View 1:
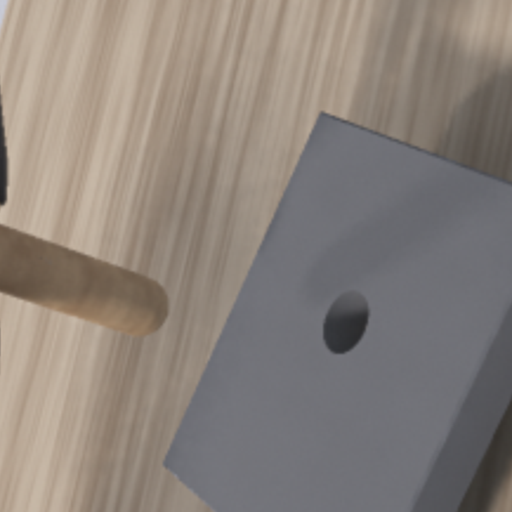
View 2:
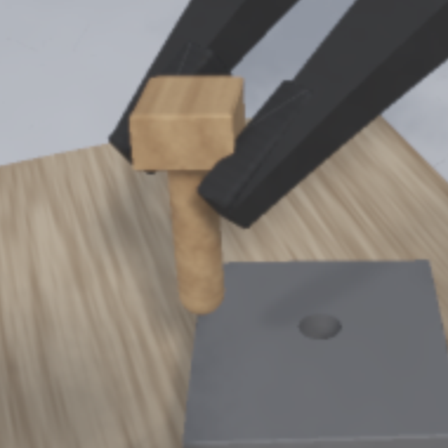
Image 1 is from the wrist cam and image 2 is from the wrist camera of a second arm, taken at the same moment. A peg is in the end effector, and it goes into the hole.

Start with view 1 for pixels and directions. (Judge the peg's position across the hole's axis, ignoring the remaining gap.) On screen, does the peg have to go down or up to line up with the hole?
Up

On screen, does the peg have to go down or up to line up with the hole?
Up

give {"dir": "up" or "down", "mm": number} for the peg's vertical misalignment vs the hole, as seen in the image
{"dir": "down", "mm": 7}

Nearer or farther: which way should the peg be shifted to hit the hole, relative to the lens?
Nearer

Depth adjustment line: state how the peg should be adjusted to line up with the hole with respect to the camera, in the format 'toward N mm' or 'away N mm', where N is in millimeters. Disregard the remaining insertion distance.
toward 22 mm

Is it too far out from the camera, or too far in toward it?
Too far out from the camera, 22 mm.
